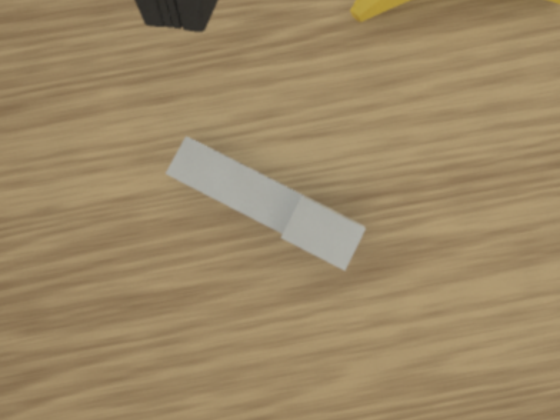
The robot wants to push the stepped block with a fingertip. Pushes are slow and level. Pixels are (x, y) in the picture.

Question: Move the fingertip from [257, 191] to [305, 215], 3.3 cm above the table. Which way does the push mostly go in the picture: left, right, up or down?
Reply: right

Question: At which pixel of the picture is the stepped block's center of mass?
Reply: [282, 209]

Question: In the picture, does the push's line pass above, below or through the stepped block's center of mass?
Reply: Through it

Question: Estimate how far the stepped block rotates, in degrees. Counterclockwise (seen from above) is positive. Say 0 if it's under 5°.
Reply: 0
